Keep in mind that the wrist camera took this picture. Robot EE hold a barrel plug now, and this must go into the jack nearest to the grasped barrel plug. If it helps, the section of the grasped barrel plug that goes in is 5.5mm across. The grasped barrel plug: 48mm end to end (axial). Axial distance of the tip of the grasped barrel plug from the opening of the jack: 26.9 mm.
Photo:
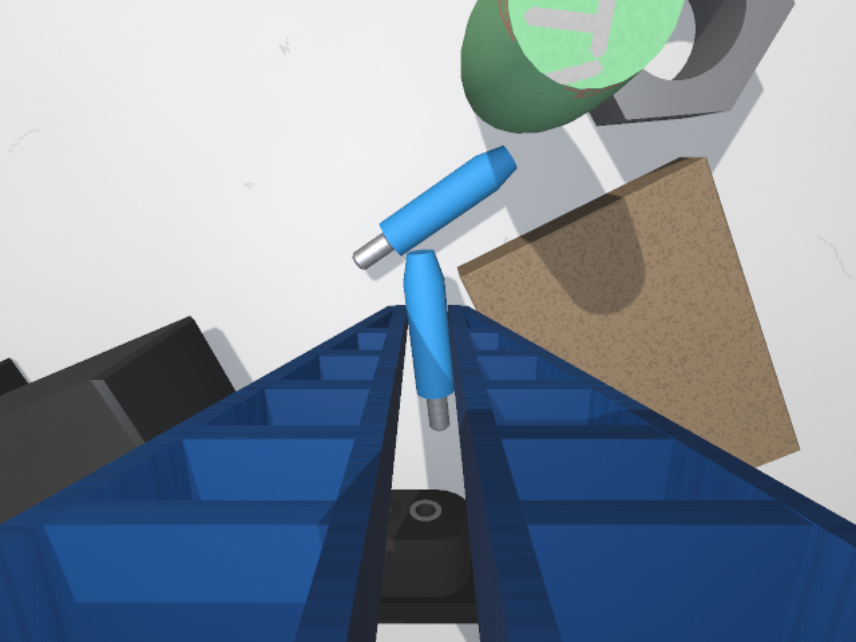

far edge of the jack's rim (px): (425, 503)
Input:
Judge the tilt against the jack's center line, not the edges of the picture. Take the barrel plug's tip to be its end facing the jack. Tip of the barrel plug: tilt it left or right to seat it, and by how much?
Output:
Left by 6.1°
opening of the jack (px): (425, 510)
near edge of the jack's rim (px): (425, 517)
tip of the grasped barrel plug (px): (440, 427)
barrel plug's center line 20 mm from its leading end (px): (432, 358)
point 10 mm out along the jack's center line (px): (425, 480)
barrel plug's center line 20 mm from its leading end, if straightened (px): (440, 357)
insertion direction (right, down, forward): [0.00, 0.95, 0.30]
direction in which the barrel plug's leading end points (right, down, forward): [0.11, 0.95, 0.30]
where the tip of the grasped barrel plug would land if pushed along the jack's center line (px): (439, 511)
